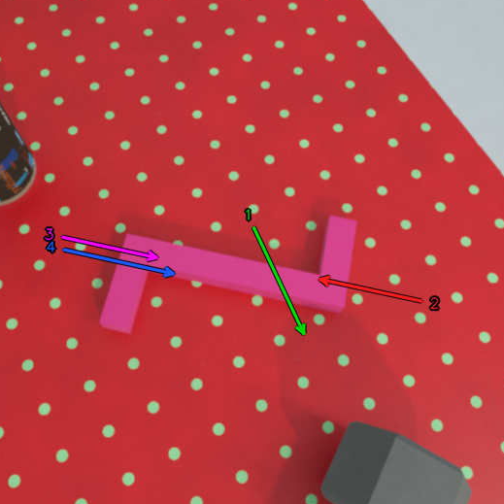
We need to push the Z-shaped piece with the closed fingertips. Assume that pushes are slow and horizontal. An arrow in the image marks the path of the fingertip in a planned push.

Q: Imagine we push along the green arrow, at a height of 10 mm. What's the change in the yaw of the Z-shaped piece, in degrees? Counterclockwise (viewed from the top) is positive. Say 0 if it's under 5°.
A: -23
